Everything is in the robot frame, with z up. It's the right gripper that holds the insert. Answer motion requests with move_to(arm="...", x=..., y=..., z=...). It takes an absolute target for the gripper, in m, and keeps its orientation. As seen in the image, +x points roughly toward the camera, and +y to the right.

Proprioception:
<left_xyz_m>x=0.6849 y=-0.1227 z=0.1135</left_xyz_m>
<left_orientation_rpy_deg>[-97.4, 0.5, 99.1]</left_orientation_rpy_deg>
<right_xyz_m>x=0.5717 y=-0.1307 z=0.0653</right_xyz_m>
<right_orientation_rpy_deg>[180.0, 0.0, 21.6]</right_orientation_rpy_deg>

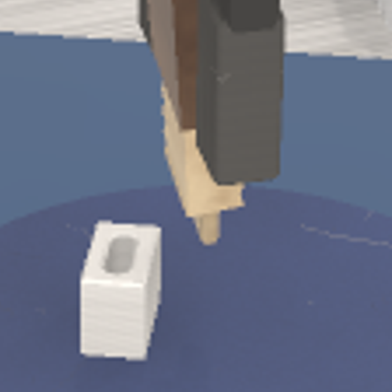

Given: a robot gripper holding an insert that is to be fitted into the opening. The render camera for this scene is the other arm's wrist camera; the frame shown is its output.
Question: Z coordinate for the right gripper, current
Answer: 0.0653
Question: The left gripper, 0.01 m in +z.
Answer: move_to(arm="left", x=0.6849, y=-0.1227, z=0.1235)
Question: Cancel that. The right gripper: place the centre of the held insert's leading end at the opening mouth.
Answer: move_to(arm="right", x=0.5776, y=-0.1403, z=0.0642)
